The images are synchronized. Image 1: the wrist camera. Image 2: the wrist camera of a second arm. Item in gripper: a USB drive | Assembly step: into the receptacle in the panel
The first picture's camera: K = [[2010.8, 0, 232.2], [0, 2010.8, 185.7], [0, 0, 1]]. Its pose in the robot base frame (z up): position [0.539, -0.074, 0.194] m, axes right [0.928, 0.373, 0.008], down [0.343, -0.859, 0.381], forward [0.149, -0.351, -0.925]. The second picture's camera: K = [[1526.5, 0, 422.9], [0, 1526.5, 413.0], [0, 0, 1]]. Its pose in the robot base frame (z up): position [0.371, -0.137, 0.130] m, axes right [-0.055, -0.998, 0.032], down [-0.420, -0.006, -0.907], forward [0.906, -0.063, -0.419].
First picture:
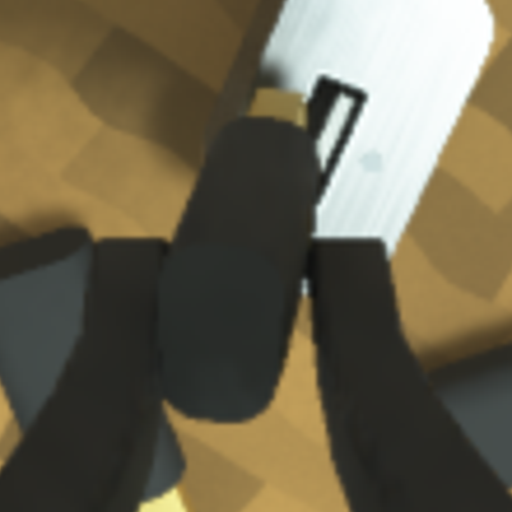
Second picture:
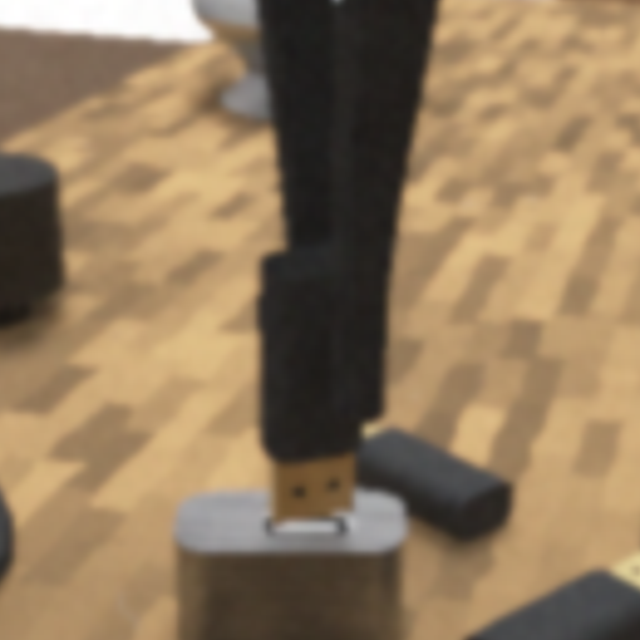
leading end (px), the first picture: x=277, y=151
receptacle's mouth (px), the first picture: x=318, y=141
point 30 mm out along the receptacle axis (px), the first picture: x=336, y=277
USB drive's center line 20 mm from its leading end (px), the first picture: x=252, y=229
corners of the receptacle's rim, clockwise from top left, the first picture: x=319, y=72, x=371, y=92, x=317, y=209, x=266, y=190
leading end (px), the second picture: x=310, y=511
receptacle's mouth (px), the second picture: x=305, y=524
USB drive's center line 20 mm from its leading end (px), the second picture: x=312, y=396
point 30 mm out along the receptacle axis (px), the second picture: x=305, y=340
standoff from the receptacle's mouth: 4.4 mm
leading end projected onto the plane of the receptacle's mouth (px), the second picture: x=310, y=537
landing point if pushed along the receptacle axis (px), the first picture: x=276, y=134
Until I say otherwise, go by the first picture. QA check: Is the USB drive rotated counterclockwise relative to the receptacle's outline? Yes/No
Yes
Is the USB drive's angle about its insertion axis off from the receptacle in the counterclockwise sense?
Yes.
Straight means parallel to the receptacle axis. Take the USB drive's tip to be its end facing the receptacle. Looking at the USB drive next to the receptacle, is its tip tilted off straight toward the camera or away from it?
Its tip is tilted off away from the camera.
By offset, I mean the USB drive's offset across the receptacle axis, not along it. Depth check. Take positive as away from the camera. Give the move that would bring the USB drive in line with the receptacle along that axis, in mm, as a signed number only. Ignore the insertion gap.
+1.2
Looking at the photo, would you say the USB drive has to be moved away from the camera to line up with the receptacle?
Yes
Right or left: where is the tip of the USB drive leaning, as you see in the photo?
right
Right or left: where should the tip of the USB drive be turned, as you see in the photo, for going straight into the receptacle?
left
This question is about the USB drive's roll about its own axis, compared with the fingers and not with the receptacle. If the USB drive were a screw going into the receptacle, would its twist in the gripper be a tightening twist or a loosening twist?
It would be a tightening twist of 3 degrees.
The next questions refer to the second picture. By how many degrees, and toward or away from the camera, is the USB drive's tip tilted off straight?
8 degrees, away from the camera.
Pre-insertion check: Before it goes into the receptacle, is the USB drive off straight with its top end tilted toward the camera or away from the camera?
Its top end is tilted 8° toward the camera.
